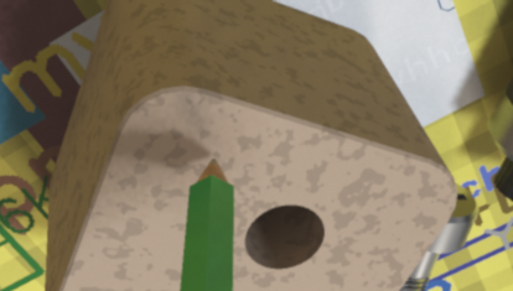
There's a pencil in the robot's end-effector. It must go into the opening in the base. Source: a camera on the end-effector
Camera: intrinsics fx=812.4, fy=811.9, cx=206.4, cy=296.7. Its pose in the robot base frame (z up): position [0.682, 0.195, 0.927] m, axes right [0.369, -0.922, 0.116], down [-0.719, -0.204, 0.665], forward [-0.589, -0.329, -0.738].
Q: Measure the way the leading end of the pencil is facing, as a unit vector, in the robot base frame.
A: [0.01, -0.16, -0.99]

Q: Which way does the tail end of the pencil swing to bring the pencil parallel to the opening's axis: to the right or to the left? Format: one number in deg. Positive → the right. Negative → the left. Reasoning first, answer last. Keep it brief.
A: Leading end at (213, 160)
30 mm back along its center line: (208, 257)
If it were straight, that would be at (237, 263)
The difference has a component of 25.2 px to the left
At about 6.39 px/mm, that's 25.2 / 6.39 = 3.9 mm
Its tail end leans asin(3.9 / 30) = 7° that way, so its leading end points to the right
Answer: 7

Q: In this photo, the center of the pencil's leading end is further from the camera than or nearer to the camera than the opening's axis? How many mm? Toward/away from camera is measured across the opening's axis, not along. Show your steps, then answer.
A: Leading end at (213, 160), opening at (284, 238)
Gap along the axis ≈ 2.0 mm
Pushed straight in, it lands at (212, 154)
Its miss has a component of 99.6 px nearer to the camera
Scale that way ≈ 4.14 px/mm
Offset = 99.6 / 4.14 = 24.1 mm
Answer: nearer, 24.1 mm

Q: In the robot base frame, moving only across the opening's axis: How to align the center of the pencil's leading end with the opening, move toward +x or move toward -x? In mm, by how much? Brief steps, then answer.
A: Move to the right ≈ 9.3 mm, along [0.59, -0.81, 0.00]
Move further from the camera ≈ 24.1 mm, along [-0.81, -0.59, 0.00]
x: 9.3 × 0.59 + 24.1 × -0.81 = -14.0 mm
Answer: -x, 14.0 mm

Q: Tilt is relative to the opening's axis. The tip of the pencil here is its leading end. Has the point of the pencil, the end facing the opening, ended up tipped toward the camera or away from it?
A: Away from it

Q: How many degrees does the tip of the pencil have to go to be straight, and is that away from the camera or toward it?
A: 5°, toward the camera

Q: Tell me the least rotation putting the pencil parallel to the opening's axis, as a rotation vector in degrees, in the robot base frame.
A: [9, 1, 0]

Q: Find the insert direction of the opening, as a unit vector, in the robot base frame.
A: [0.00, 0.00, -1.00]
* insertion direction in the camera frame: [-0.12, -0.66, 0.74]
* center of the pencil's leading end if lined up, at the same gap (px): (286, 244)
